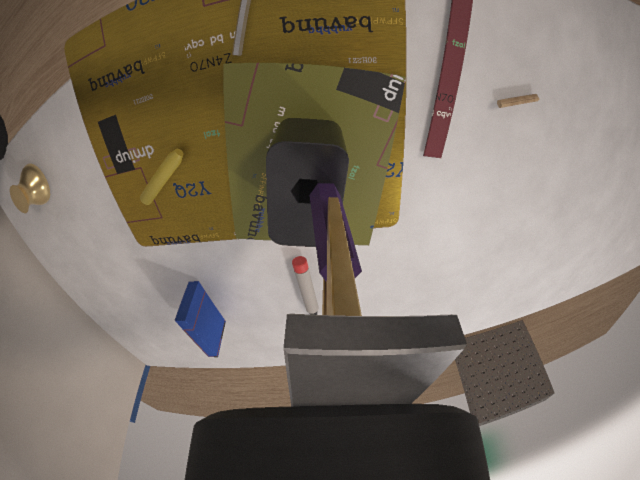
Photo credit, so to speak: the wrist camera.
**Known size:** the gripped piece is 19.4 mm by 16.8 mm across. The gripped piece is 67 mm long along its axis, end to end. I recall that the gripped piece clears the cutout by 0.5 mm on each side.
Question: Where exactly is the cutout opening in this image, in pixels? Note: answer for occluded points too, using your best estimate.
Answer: (307, 192)
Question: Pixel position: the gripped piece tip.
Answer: (325, 195)
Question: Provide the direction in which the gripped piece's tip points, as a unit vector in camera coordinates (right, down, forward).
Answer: [-0.11, -0.61, 0.78]
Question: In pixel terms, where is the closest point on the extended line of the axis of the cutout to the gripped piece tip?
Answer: (307, 194)
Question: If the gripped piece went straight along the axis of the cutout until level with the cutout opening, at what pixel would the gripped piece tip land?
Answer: (324, 193)
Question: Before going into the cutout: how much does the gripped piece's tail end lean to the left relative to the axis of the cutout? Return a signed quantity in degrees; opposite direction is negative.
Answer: -5
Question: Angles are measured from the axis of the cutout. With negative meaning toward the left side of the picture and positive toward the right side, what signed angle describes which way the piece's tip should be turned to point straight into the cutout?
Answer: +5°
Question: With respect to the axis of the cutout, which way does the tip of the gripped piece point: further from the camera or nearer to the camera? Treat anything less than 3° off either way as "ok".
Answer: ok
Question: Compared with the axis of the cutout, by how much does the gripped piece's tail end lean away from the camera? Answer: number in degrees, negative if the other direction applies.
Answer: -1
